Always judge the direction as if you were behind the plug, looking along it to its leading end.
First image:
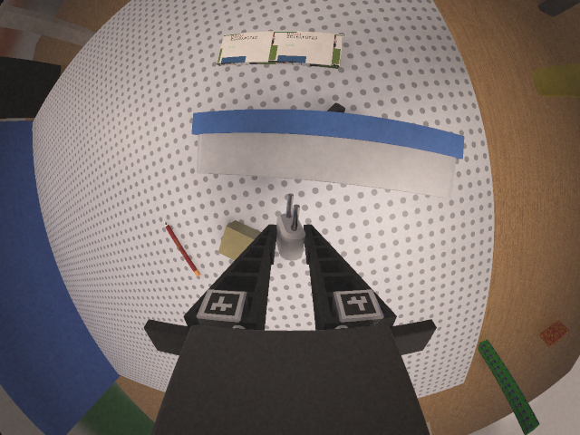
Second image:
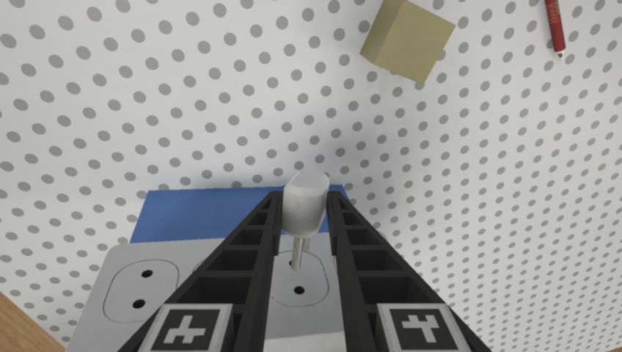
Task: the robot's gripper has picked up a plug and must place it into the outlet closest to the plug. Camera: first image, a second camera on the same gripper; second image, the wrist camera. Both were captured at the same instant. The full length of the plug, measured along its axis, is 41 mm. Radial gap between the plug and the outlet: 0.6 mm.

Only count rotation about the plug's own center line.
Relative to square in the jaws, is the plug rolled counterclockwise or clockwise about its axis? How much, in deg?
Clockwise, 12°
